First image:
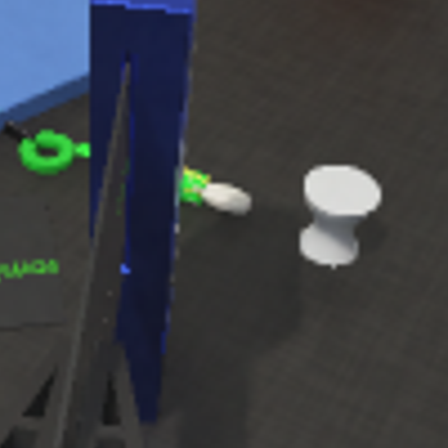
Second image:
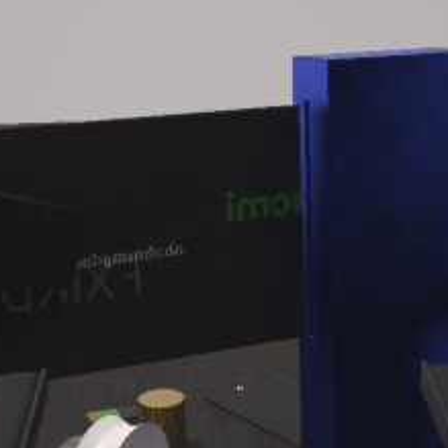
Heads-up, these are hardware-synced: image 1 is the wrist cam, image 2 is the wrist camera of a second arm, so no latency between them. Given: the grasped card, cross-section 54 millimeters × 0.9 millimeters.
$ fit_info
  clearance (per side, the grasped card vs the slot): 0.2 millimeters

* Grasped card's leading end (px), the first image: [124, 178]
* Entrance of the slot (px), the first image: [125, 172]
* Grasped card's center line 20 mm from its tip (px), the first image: [112, 247]
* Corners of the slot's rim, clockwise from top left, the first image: [125, 60], [132, 61], [125, 266], [119, 265]
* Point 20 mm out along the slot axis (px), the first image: [114, 240]
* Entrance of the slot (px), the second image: [309, 221]
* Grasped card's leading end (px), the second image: [301, 222]
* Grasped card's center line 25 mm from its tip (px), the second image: [199, 234]
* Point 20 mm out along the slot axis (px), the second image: [228, 231]
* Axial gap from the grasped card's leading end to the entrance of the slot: 1.9 mm
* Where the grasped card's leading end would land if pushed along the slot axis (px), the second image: [309, 221]
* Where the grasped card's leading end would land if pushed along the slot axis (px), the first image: [125, 172]
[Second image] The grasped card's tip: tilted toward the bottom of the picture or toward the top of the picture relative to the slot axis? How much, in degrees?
0.0 deg
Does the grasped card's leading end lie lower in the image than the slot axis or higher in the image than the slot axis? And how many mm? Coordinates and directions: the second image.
0.0 mm
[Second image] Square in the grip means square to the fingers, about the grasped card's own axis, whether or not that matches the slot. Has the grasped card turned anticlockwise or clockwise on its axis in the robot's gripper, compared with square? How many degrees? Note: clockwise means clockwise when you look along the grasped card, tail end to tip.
0.0 deg
